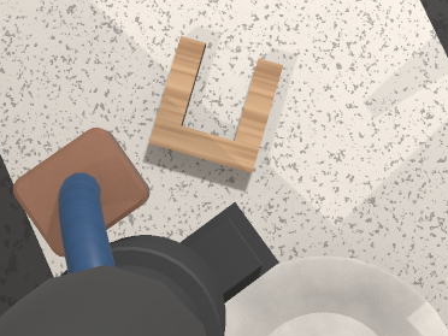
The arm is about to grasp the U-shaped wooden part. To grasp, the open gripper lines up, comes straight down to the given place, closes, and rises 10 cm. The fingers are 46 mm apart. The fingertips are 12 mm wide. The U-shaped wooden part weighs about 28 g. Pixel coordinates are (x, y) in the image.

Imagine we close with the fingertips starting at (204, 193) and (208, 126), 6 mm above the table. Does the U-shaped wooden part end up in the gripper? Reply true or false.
true
